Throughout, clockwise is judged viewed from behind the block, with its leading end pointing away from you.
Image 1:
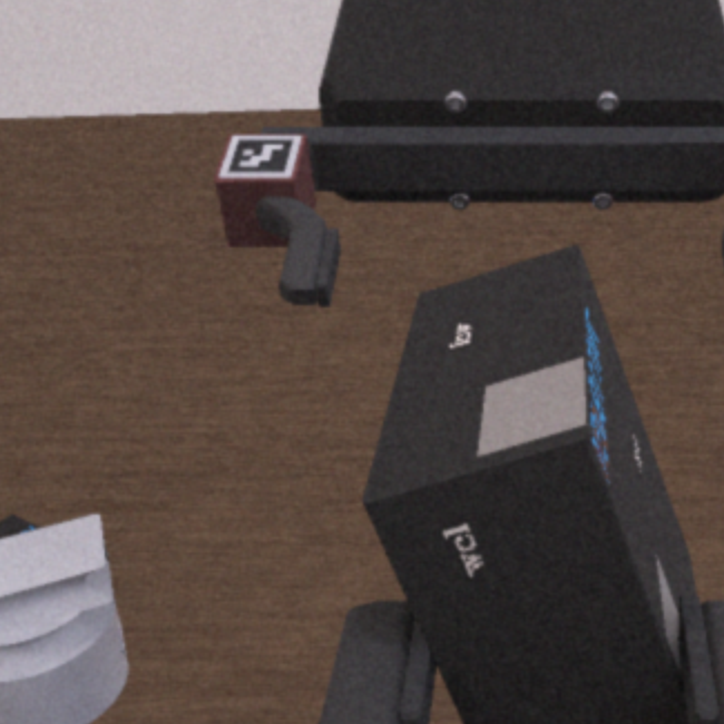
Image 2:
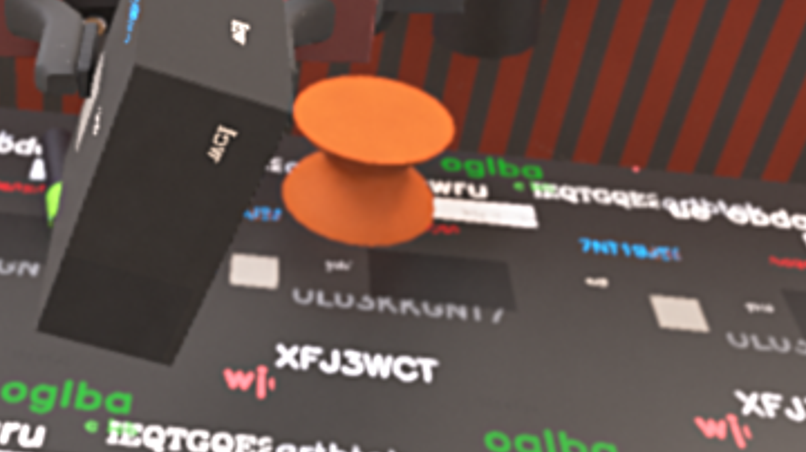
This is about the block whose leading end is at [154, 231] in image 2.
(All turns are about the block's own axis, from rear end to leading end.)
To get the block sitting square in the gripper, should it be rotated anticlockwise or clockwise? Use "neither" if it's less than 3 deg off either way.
Clockwise

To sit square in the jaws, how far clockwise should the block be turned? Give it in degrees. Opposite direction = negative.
+19
